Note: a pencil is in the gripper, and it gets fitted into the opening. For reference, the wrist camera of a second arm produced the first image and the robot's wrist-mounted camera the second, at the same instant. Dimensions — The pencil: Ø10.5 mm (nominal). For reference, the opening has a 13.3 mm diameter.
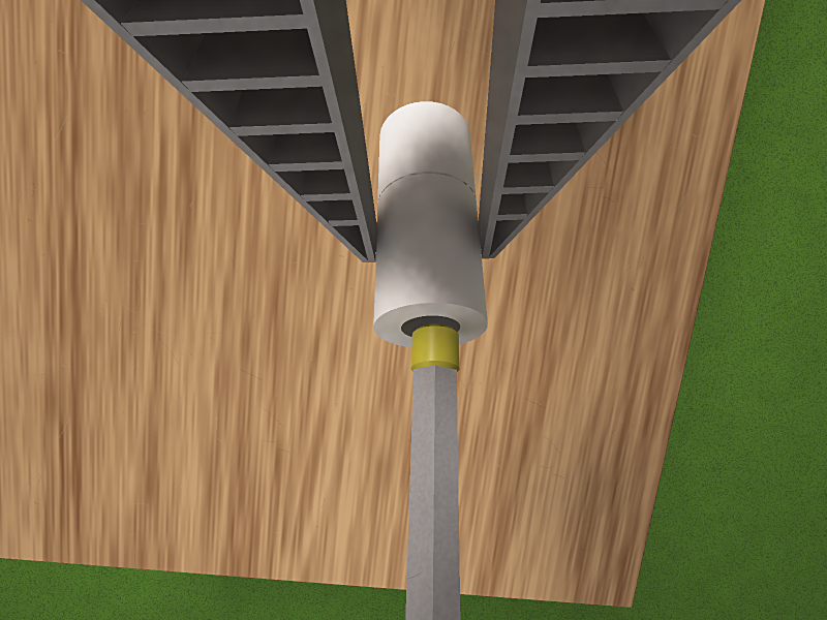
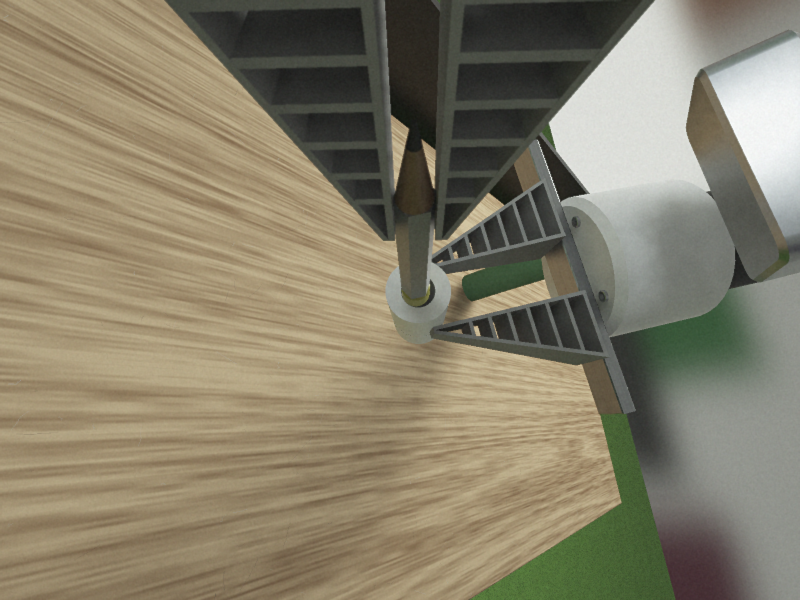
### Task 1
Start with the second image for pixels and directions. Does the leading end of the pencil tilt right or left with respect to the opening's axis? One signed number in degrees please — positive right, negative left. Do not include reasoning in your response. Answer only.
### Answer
-0.4
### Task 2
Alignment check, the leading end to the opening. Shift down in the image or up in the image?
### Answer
Up
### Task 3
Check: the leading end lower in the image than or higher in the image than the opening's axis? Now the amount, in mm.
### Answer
1 mm lower
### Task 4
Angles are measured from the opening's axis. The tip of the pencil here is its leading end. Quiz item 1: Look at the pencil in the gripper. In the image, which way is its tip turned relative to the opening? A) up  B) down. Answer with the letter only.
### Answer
B
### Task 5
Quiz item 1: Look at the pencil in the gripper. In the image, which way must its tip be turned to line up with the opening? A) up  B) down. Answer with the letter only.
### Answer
A
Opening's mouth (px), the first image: [430, 328]
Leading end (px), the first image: [435, 331]
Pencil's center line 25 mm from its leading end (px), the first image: [434, 445]
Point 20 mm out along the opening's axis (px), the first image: [433, 418]
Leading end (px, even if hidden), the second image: [415, 293]
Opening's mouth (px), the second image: [418, 290]
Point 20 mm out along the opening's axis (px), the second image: [417, 275]
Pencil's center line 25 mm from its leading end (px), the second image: [415, 271]
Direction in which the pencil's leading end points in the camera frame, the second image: [0.03, 0.29, 0.96]
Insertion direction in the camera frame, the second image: [0.03, 0.25, 0.97]
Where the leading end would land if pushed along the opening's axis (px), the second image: [415, 294]
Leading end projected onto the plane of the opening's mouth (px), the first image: [435, 330]
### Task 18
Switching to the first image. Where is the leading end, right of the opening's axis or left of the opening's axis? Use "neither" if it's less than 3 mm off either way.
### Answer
neither
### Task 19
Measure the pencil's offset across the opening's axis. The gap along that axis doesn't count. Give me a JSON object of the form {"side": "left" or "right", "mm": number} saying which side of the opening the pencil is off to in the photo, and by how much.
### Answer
{"side": "right", "mm": 1}
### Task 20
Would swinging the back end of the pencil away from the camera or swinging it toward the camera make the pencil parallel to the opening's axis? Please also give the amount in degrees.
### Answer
1.0 deg away
